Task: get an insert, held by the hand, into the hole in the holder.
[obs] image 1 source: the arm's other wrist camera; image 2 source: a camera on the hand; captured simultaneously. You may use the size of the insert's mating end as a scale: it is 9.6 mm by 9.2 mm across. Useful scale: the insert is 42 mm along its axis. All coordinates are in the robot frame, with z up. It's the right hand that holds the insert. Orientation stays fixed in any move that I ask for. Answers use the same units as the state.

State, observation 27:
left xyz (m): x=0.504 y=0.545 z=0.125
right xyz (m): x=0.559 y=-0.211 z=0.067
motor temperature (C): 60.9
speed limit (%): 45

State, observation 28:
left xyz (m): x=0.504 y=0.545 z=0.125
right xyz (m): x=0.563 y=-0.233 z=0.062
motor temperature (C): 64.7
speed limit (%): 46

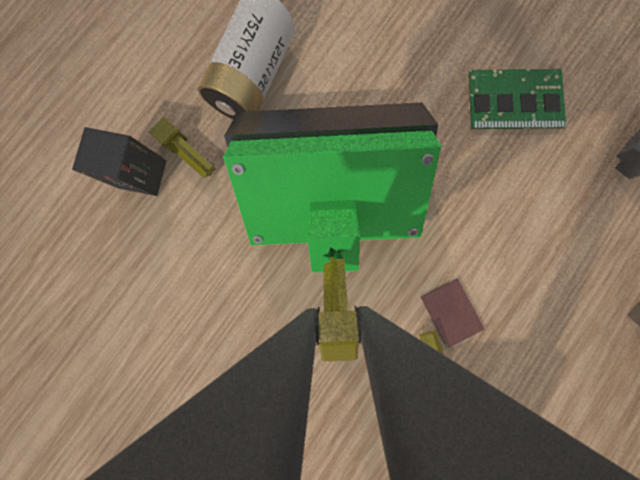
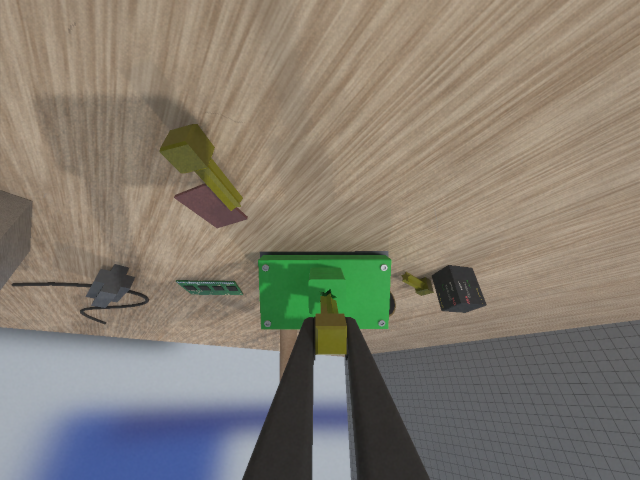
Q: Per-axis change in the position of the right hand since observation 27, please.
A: x=0.004 y=-0.022 z=-0.005
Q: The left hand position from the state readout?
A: x=0.504 y=0.545 z=0.125
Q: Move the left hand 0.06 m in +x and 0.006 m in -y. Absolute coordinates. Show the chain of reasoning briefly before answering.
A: Now at x=0.504 y=0.545 z=0.125
Move by x=0.060 y=-0.006 z=0.000
x: 0.504 + 0.060 = 0.564
y: 0.545 - 0.006 = 0.539
z: 0.125 + 0.000 = 0.125
Final answer: x=0.564 y=0.539 z=0.125
